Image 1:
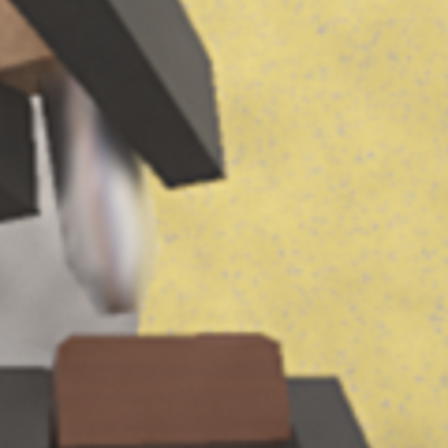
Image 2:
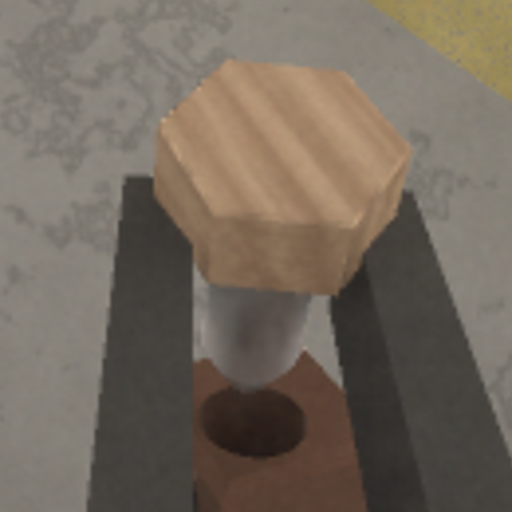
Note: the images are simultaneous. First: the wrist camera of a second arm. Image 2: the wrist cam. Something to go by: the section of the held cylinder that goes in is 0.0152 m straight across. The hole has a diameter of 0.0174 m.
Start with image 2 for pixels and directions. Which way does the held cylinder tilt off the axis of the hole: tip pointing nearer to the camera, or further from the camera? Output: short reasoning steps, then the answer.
If it were straight, the held cylinder would be seen about 54° from end-on
It's seen about 34° from end-on
Its rear end leans 54 - 34 = 20° nearer to the camera, so its tip points further from the camera
=> further

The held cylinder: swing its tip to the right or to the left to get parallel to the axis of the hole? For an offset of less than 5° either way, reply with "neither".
neither

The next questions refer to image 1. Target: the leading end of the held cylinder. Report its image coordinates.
(122, 313)

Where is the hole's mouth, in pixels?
(130, 355)

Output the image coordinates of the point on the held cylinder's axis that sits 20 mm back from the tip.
(101, 188)

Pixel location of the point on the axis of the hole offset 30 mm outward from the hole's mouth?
(119, 179)

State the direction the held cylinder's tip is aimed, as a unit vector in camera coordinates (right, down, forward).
[0.16, 0.98, -0.08]

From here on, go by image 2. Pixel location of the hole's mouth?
(253, 419)

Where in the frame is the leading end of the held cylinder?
(246, 372)

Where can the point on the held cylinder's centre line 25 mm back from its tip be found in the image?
(262, 271)

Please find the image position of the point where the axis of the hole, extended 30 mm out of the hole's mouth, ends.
(268, 253)

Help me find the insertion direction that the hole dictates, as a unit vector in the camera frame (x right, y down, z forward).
[-0.06, 0.95, 0.32]

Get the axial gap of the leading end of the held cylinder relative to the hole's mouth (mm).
7.5

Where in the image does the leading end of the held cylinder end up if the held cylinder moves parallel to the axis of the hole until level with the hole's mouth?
(242, 411)

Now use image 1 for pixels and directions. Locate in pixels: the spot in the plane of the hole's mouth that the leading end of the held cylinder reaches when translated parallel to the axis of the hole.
(124, 359)

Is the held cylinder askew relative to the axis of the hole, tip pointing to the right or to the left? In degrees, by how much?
6° right

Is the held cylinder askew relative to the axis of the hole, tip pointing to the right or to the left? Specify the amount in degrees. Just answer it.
6° right

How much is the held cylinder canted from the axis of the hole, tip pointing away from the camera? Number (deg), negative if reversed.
20

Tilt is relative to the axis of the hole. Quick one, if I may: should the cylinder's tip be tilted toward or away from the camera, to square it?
Toward
